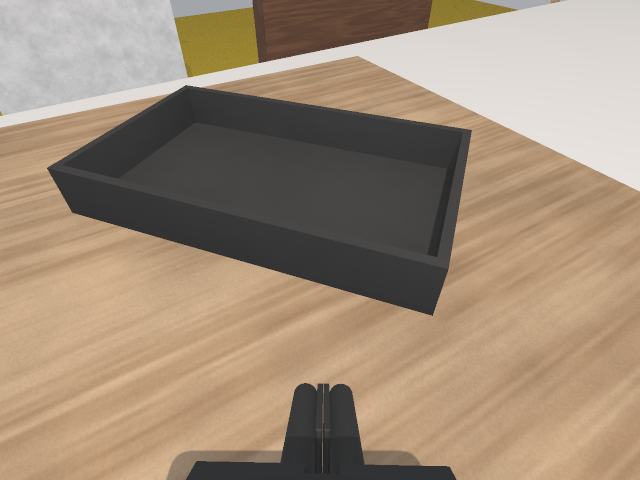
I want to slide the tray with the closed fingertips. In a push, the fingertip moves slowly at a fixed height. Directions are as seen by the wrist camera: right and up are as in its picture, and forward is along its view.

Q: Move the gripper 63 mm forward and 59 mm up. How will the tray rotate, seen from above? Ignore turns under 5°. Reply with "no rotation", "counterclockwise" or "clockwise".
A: counterclockwise

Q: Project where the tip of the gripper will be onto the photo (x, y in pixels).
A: (322, 210)

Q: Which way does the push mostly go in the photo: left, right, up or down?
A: up

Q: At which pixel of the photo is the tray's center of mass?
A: (277, 179)

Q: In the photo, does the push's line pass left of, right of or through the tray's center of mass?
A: Right of it

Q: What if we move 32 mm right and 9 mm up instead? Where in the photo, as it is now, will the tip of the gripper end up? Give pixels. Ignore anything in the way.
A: (442, 375)
